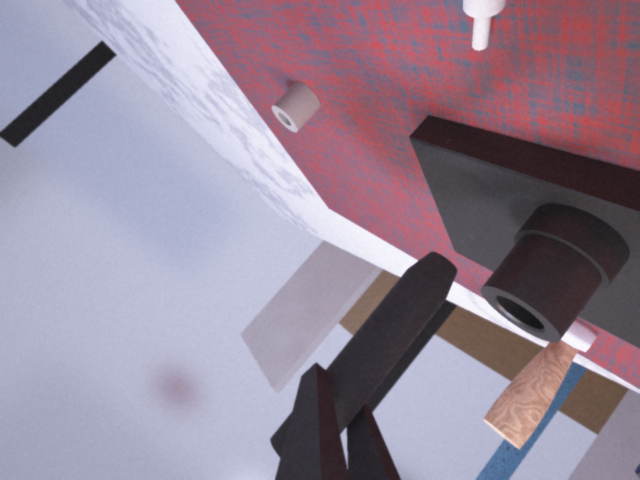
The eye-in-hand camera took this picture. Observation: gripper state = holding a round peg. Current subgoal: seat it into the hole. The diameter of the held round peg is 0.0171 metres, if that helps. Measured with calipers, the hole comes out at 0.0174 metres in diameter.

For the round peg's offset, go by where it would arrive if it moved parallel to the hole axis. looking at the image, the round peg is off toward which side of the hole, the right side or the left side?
the left side
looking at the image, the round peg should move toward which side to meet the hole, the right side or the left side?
the right side
